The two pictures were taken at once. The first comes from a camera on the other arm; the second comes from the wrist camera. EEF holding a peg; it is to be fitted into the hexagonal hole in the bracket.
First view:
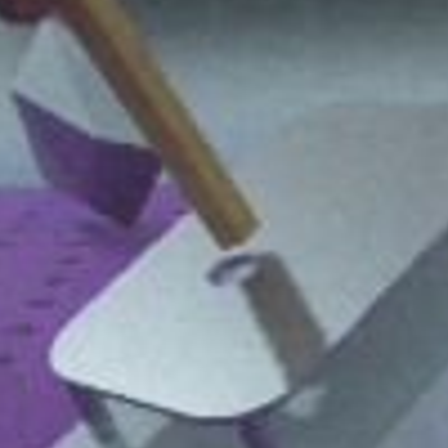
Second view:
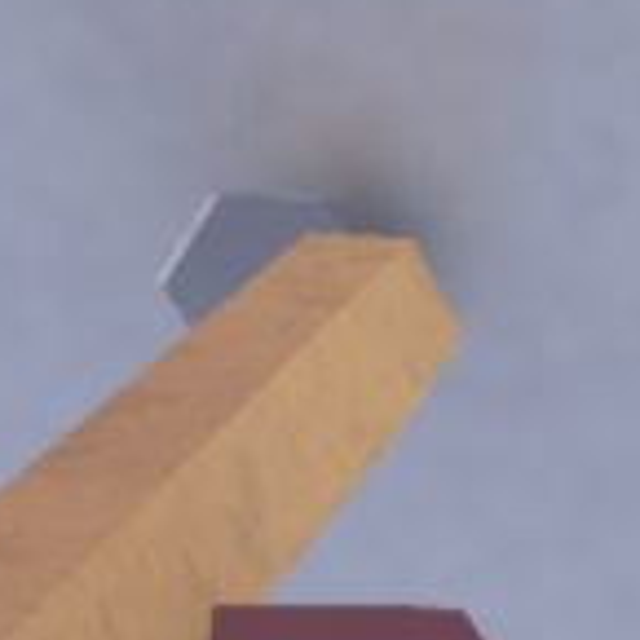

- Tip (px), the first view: [237, 232]
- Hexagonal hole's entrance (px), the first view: [231, 270]
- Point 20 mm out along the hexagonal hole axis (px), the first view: [193, 170]
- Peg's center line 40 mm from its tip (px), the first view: [111, 43]
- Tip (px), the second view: [358, 326]
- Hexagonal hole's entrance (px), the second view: [268, 289]
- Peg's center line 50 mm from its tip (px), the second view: [80, 613]
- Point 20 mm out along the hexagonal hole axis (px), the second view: [250, 435]
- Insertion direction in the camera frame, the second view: [0.10, -0.15, 0.98]
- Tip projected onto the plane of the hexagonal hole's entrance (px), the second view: [359, 293]
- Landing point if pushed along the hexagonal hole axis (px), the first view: [246, 256]
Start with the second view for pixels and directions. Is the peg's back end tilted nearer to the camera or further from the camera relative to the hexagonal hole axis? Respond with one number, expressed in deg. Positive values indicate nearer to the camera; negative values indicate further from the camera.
6
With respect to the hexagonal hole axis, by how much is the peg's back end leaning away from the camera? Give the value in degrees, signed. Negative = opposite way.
-6
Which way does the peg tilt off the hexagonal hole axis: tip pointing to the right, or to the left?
Right
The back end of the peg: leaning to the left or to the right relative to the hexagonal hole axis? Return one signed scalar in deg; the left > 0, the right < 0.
10
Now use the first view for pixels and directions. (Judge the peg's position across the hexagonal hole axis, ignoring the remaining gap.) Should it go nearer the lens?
Yes
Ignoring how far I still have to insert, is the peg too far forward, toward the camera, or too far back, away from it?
It's too far back.
